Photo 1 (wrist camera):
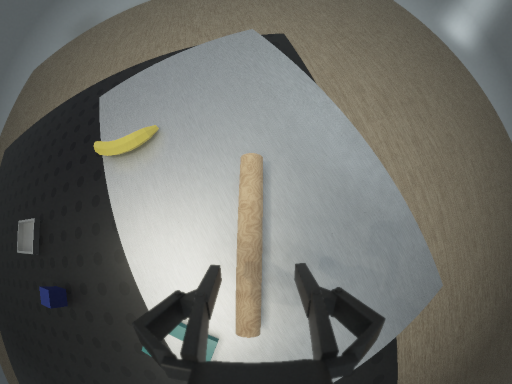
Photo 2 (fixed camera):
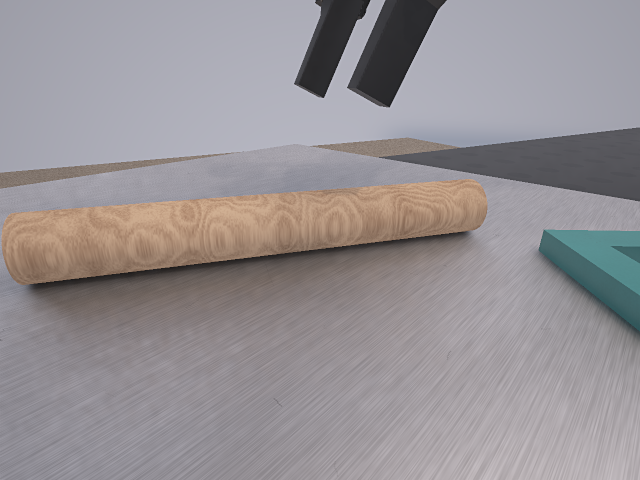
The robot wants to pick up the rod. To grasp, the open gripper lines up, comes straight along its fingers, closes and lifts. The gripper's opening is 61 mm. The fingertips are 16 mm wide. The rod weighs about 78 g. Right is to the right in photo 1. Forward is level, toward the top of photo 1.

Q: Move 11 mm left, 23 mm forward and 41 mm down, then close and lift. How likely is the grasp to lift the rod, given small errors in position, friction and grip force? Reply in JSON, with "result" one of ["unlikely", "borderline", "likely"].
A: {"result": "unlikely"}

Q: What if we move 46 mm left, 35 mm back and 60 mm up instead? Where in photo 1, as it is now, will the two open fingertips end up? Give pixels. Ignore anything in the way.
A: (134, 325) and (229, 340)

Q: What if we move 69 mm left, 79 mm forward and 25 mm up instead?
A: (143, 173) and (208, 170)

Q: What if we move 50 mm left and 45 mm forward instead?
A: (169, 219) and (235, 219)
